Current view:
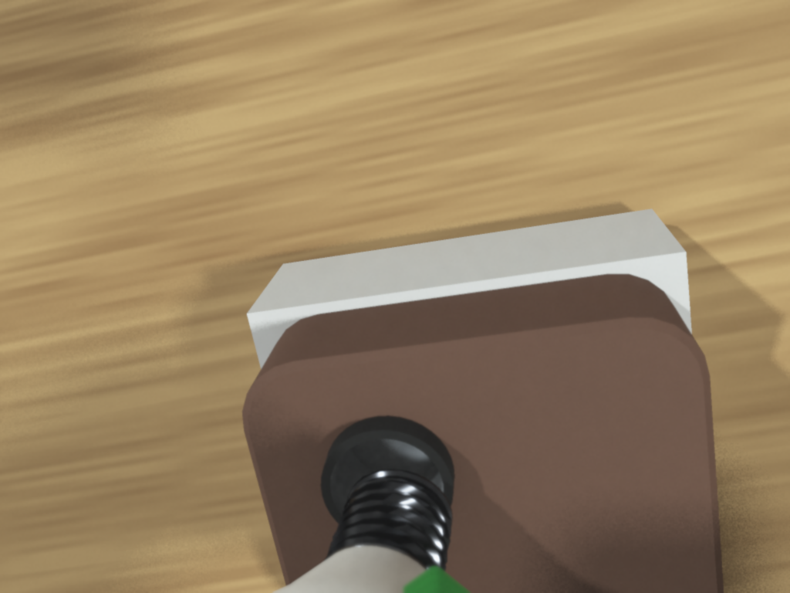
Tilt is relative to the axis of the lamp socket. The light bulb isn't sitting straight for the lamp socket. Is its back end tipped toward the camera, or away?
Away
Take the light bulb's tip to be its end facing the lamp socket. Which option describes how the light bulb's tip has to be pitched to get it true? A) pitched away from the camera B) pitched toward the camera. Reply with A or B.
A
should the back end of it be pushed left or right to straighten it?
right
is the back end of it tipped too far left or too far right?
left
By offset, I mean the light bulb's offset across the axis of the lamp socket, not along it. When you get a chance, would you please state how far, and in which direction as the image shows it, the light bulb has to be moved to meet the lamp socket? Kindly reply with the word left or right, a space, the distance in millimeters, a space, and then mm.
left 3 mm
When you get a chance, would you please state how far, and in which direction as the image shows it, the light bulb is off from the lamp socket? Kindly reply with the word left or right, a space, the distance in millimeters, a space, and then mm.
right 3 mm
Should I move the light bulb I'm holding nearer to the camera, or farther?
I should move it nearer.
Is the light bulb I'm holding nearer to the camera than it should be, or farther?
It's farther than it should be.
